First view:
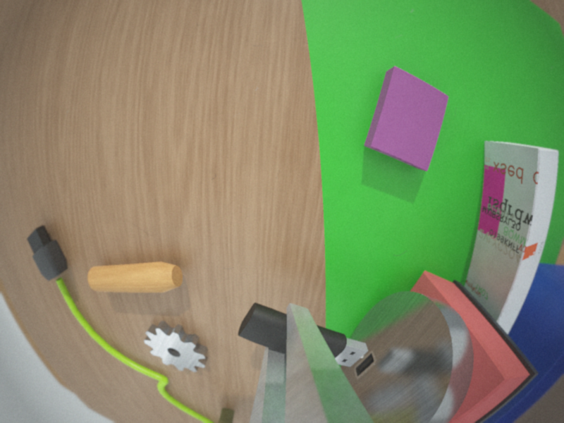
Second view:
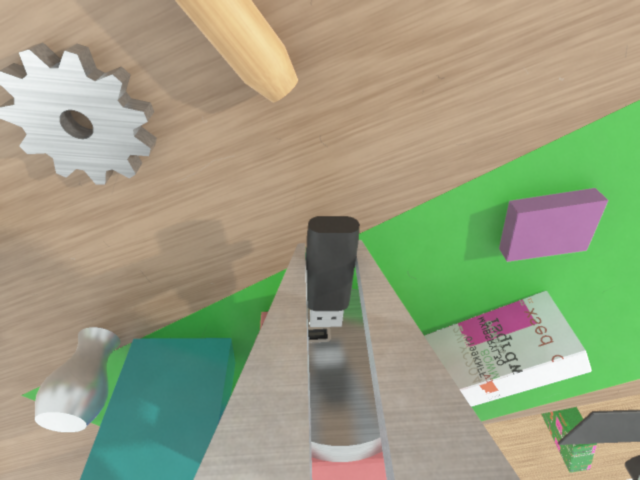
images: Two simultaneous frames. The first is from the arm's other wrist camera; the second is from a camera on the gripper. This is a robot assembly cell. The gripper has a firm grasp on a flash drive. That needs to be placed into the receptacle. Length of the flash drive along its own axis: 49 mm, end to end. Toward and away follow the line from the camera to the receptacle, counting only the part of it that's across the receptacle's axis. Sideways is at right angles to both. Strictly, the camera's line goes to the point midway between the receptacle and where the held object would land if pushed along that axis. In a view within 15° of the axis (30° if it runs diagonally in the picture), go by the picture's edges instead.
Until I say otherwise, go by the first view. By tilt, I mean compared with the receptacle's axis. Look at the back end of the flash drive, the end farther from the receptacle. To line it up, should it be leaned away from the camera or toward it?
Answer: Away
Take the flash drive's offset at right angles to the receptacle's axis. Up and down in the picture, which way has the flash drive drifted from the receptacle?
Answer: Up
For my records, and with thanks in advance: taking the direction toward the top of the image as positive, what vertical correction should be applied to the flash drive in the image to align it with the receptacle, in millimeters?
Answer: -3.8 mm
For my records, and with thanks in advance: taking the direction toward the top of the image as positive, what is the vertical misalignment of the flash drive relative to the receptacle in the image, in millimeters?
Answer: +3.8 mm
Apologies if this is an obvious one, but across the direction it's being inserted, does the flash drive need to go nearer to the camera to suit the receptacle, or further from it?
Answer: further
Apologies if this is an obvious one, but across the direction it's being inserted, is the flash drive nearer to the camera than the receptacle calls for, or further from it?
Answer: nearer
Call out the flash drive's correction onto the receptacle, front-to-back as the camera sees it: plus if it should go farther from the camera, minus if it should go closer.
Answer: +4.1 mm
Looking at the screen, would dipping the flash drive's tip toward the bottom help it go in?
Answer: No
